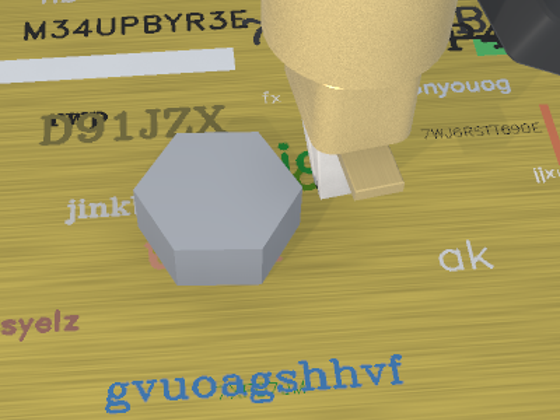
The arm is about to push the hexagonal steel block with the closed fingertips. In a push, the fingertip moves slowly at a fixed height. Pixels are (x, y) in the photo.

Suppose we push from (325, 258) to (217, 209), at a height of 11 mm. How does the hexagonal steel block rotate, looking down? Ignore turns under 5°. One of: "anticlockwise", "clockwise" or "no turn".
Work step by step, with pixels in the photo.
In the photo, it goes mostly left.
The center of mass is at (218, 207).
The push's line passes through the center of mass.
Pushing left, through the center of mass, slides it with almost no turn.
Answer: no turn
